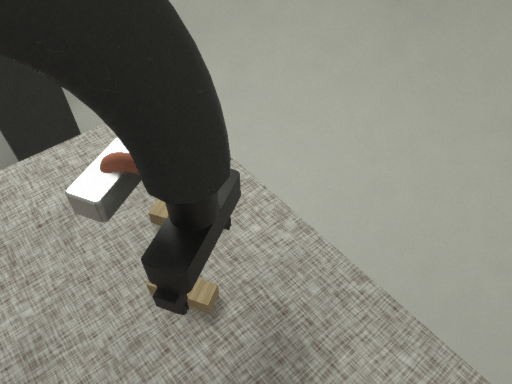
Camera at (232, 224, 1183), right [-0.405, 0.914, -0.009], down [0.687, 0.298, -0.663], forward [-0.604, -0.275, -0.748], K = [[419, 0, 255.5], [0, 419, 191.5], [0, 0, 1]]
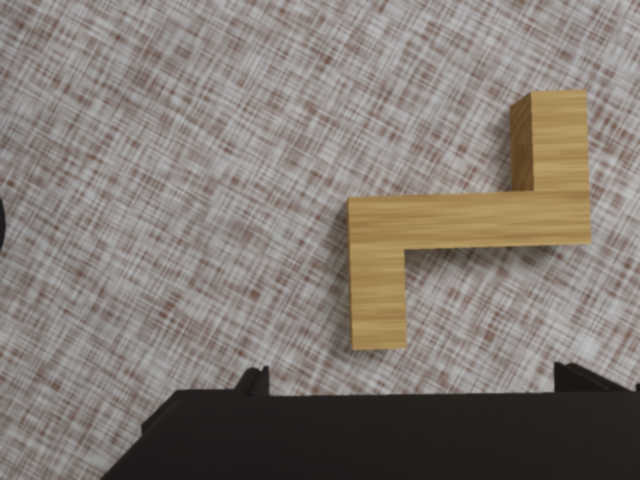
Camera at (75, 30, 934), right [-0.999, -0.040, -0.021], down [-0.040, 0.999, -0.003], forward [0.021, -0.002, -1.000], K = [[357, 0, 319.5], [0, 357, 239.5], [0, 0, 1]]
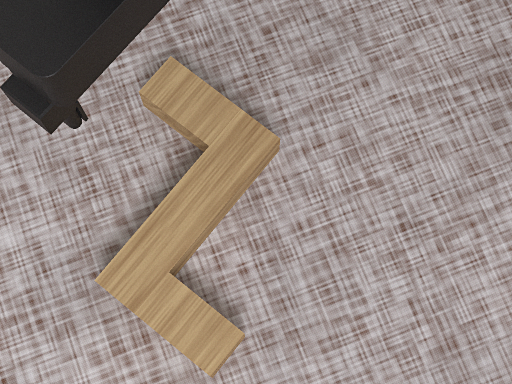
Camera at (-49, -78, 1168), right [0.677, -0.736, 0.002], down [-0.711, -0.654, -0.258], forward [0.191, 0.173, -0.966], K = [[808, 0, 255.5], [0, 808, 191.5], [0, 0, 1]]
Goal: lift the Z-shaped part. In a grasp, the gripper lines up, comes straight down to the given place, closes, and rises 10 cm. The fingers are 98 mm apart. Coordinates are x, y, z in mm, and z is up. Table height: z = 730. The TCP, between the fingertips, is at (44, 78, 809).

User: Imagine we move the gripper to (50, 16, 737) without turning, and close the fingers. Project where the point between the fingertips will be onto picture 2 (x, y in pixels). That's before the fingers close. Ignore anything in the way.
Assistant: (373, 218)

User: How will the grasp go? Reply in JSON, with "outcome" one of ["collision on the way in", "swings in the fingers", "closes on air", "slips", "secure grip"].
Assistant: {"outcome": "collision on the way in"}

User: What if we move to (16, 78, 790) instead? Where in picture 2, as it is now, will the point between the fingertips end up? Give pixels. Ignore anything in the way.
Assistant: (468, 367)

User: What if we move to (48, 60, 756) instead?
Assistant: (379, 303)

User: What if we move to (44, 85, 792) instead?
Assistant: (399, 383)

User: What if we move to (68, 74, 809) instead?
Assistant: (340, 368)

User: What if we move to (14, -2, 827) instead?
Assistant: (536, 141)

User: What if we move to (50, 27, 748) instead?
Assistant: (375, 238)

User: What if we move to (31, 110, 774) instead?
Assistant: (417, 425)
